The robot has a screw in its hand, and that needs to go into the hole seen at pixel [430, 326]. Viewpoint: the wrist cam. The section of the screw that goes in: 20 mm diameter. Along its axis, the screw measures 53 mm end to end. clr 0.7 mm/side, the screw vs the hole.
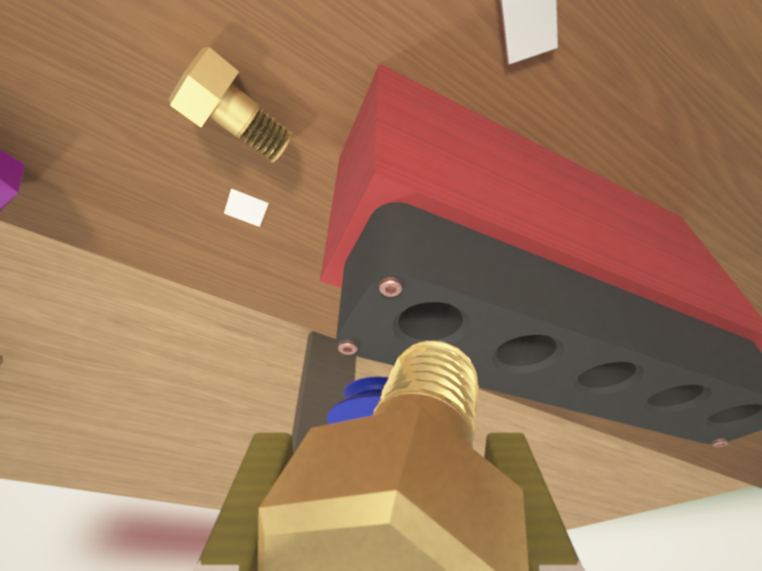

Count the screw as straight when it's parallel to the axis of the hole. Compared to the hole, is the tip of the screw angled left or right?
Right.
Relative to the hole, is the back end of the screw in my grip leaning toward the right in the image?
No
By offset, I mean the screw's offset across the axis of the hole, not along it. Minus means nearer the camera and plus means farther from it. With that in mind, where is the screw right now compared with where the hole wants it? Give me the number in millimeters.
-22.7 mm
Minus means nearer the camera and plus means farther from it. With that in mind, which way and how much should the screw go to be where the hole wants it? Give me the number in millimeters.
+22.7 mm
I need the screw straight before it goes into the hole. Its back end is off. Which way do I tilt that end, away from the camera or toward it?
Away from the camera.
